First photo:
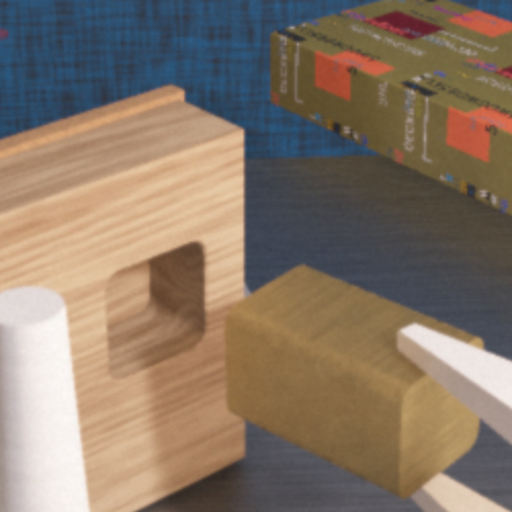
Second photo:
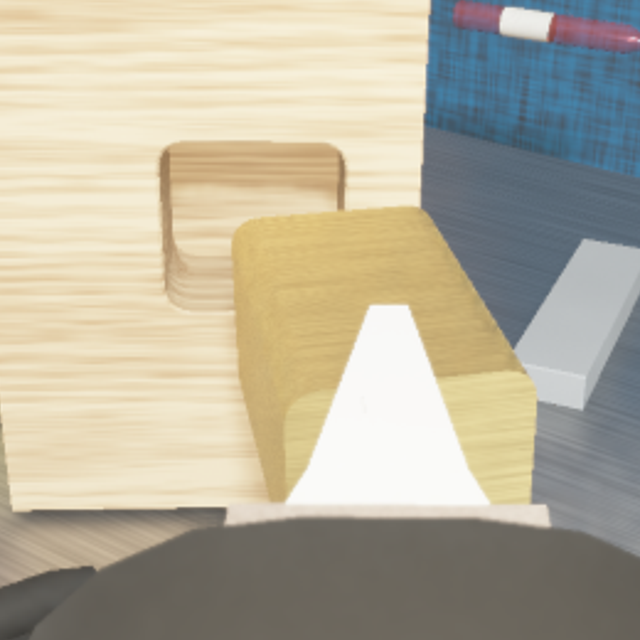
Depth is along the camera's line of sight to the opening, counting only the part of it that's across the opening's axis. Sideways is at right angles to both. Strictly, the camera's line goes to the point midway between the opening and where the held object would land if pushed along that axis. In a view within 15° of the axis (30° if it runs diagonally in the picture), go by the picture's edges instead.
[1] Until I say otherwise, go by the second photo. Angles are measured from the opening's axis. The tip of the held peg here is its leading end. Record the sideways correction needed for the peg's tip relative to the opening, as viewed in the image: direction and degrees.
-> Right, 8°
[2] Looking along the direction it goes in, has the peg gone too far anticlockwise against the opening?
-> Yes
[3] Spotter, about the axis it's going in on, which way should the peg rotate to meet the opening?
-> Clockwise
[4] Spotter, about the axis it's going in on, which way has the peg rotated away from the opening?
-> Counterclockwise
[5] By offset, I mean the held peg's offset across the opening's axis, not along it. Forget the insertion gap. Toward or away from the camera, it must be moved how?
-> Toward the camera
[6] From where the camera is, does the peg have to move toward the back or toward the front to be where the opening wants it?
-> front
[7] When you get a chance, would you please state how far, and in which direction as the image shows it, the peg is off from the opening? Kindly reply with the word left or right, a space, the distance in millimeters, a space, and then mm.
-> right 12.4 mm
